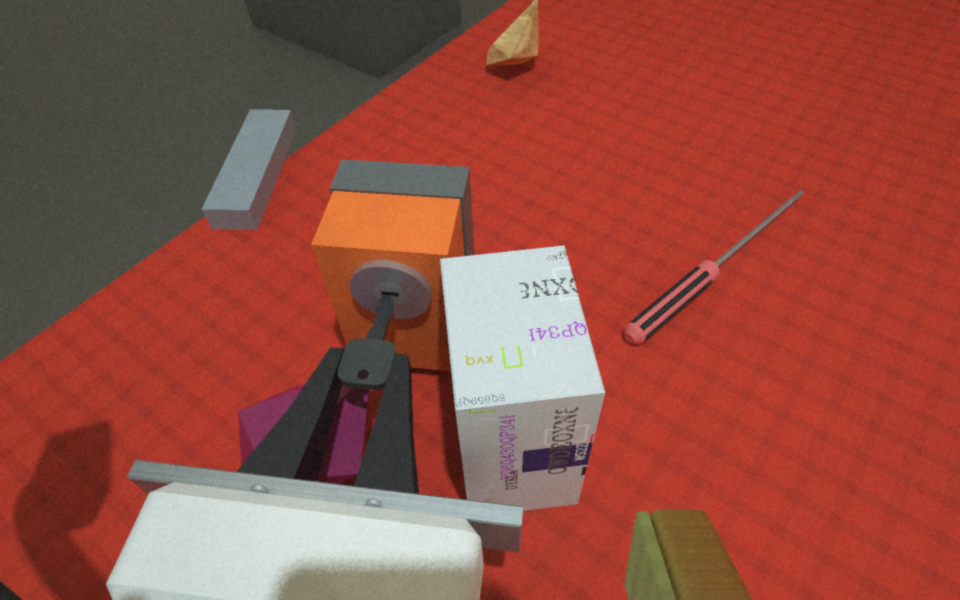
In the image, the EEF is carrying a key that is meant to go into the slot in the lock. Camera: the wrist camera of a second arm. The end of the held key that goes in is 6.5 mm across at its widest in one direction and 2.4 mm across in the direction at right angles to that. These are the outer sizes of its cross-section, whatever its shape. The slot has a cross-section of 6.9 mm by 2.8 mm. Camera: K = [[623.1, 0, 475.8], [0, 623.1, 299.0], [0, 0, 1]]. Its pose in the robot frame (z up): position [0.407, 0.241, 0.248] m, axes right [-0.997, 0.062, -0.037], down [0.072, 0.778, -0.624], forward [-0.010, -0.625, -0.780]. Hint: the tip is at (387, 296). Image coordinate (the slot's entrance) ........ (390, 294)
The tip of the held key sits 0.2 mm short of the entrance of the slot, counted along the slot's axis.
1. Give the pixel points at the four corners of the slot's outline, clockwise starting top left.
(380, 291), (398, 292), (399, 297), (381, 295)
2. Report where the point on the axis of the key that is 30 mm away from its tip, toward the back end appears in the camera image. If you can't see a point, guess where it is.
(368, 362)
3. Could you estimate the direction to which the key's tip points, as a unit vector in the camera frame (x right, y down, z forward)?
[0.14, -0.78, 0.61]
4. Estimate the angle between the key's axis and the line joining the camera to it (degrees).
54°
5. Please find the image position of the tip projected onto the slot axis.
(389, 294)
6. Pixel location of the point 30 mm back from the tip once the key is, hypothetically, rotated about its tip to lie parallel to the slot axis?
(368, 362)
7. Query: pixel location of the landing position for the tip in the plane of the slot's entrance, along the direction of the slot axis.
(387, 296)
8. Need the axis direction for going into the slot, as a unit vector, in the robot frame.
[-0.20, -0.98, 0.00]
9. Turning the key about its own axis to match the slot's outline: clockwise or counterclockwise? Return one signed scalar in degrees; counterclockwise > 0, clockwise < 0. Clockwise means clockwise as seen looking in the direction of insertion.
0
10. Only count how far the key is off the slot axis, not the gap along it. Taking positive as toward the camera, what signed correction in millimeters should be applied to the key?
+2.1 mm
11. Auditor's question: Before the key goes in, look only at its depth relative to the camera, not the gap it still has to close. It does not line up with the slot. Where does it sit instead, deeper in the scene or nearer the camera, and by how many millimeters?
Deeper in the scene, 2.1 mm
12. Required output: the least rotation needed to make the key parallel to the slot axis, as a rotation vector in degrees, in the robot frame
[0, 0, 0]
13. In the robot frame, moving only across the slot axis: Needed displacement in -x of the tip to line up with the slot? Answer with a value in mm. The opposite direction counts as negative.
1.4
